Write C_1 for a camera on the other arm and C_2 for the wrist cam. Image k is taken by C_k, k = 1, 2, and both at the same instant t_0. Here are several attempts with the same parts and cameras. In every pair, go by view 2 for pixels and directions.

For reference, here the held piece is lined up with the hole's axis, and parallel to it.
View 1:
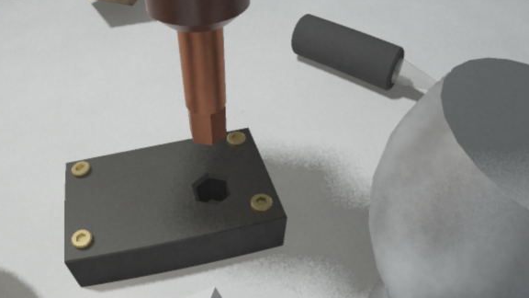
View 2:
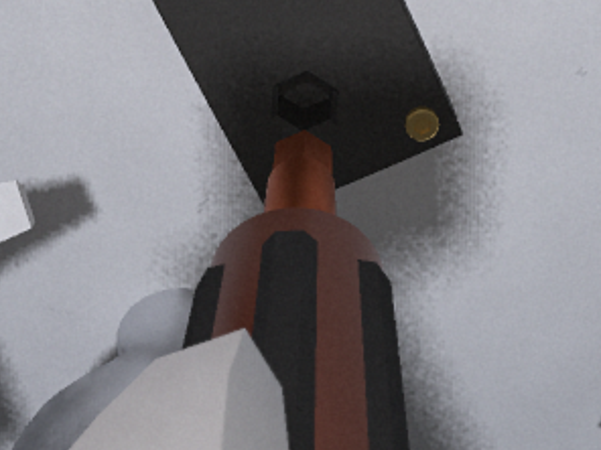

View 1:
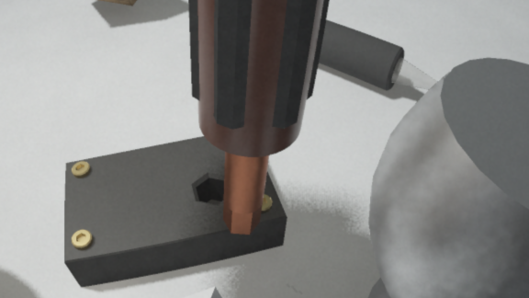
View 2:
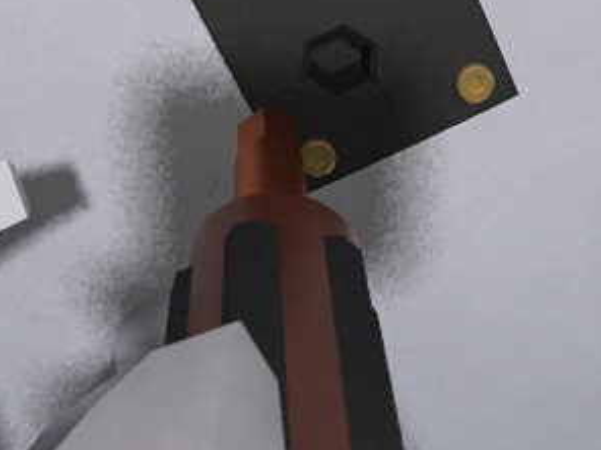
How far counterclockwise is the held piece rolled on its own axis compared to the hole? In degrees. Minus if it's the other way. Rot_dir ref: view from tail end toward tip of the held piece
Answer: 11.1

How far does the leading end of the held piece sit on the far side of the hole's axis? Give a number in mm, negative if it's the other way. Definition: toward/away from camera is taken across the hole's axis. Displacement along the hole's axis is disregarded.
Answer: 8
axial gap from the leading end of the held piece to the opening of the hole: 1 mm

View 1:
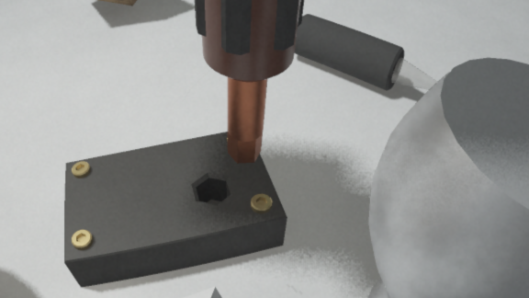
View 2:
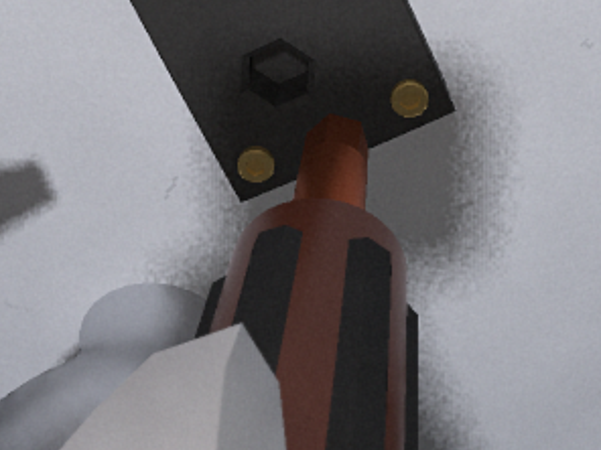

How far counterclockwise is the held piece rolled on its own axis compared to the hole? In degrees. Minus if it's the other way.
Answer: 19.7

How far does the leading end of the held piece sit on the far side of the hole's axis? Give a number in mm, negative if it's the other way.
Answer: 7
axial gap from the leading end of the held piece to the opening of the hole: 6 mm

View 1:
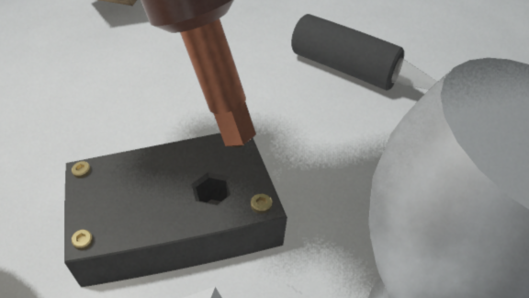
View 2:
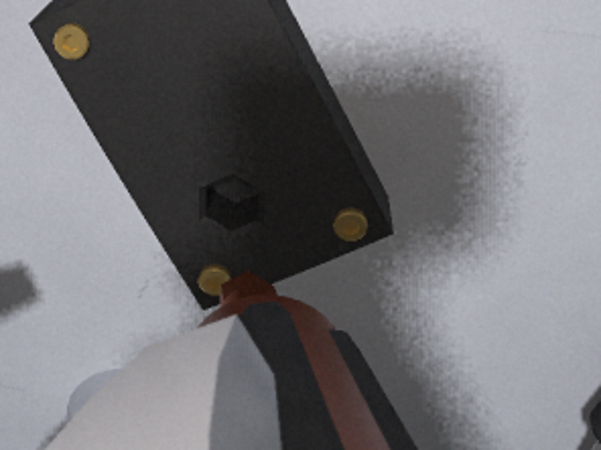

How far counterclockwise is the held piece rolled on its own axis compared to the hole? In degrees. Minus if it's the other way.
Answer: -0.9

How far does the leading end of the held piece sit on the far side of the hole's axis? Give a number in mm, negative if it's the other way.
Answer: 6
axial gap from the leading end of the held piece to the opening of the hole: 17 mm

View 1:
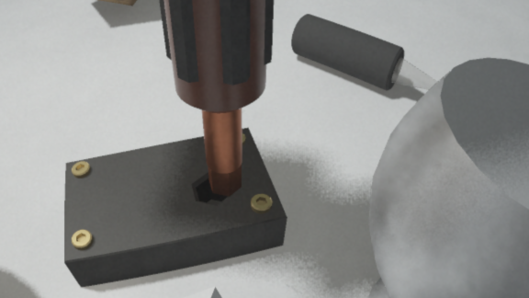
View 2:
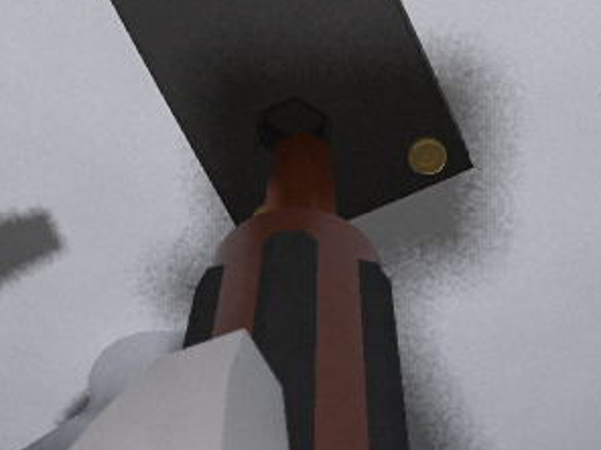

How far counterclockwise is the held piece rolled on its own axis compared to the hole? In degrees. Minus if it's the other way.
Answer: 0.0

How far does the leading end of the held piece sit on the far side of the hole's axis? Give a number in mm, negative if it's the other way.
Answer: 3
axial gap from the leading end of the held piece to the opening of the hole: 1 mm
